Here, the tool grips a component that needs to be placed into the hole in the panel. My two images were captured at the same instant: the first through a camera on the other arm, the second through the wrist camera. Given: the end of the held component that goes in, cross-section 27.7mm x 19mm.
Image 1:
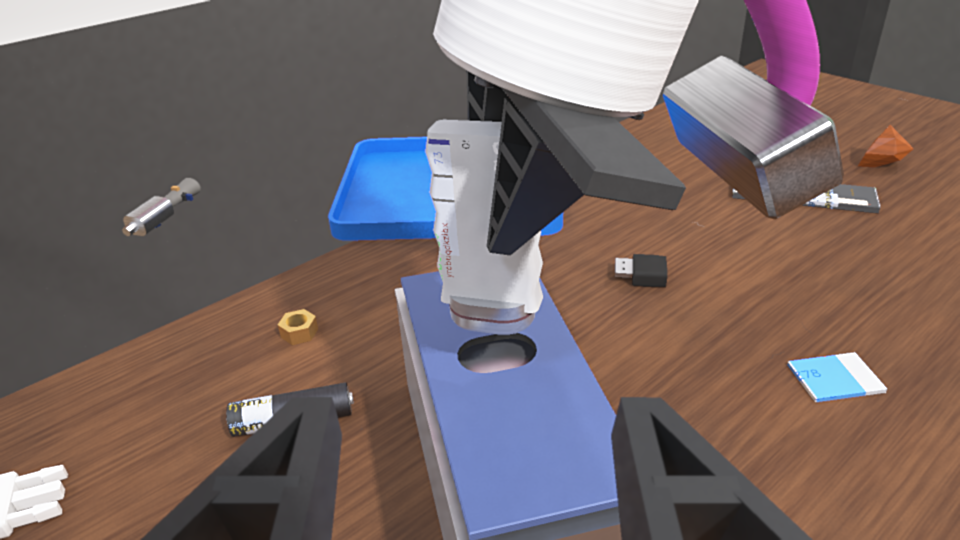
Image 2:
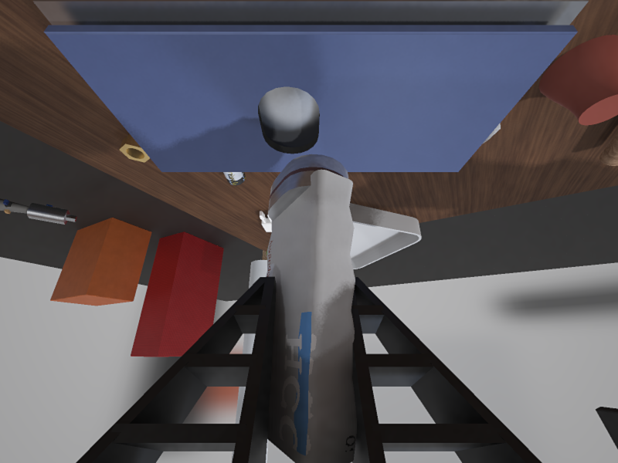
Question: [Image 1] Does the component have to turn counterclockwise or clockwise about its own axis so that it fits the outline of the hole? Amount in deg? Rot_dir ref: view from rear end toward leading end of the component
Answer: Counterclockwise, 29.5°
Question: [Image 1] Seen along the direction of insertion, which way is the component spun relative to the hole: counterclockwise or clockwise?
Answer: It's spun clockwise.
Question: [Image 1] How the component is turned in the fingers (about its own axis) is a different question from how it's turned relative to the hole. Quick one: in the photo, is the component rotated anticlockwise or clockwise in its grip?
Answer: It's rotated clockwise in its grip.
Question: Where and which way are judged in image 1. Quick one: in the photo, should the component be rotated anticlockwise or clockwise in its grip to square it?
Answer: It should be rotated anticlockwise in its grip.
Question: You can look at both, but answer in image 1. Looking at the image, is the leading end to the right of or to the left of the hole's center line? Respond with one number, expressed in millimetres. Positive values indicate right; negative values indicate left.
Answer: -1.0
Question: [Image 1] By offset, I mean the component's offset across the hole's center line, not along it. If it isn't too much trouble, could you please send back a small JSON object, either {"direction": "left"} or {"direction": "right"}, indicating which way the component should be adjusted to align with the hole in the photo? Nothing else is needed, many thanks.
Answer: {"direction": "right"}
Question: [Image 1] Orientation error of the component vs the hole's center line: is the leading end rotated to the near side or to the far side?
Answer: Near side
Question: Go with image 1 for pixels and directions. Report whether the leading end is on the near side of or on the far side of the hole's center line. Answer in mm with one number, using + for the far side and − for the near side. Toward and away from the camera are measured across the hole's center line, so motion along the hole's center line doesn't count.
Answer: -6.4
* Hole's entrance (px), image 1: [497, 351]
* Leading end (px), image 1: [492, 316]
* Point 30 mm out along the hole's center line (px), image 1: [494, 280]
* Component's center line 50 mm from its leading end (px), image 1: [484, 173]
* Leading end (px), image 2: [308, 181]
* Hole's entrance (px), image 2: [289, 125]
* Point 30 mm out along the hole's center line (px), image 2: [286, 204]
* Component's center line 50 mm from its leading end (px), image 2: [297, 364]
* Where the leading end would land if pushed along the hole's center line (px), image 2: [308, 130]
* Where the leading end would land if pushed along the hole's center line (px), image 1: [494, 364]
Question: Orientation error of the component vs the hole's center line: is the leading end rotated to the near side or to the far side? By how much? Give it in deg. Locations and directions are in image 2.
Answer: Near side, 0.3°
